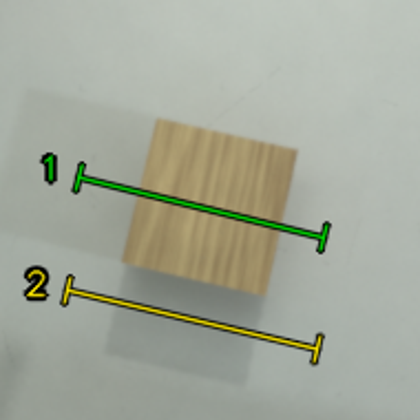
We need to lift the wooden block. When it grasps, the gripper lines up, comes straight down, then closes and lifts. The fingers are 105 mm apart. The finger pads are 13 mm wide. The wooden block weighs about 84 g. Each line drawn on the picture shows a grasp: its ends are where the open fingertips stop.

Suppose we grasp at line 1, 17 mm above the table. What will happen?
It's held firmly, and lifts cleanly.
